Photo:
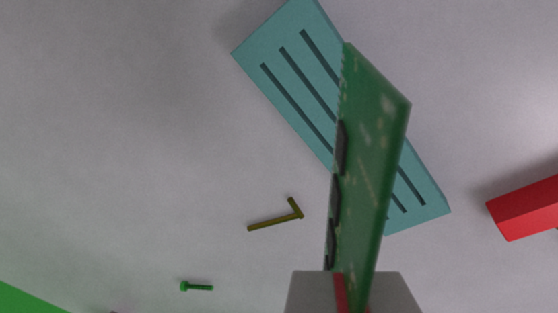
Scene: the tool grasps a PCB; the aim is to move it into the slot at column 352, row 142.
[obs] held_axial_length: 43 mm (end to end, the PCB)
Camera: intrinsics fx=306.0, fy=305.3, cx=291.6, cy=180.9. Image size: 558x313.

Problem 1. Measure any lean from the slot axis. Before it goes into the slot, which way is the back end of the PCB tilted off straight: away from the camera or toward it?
The back end is tilted 5° toward the camera.
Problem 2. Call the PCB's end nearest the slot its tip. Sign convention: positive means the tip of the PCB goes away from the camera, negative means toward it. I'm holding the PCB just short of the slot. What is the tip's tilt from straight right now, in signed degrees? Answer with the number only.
5
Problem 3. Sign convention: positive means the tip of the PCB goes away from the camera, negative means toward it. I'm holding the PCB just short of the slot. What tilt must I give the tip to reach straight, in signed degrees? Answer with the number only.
-5
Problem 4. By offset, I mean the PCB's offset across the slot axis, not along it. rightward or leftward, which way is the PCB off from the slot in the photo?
leftward
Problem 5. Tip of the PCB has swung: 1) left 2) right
1
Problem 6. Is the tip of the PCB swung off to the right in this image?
No.
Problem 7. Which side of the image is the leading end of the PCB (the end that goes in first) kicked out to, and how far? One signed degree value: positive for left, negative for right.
8°
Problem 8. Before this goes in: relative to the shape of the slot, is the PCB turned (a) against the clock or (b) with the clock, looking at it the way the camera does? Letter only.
b
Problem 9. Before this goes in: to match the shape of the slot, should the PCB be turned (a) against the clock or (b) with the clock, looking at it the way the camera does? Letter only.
a
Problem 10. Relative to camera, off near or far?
Near
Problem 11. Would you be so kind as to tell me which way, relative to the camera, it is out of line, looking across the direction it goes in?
Toward the camera
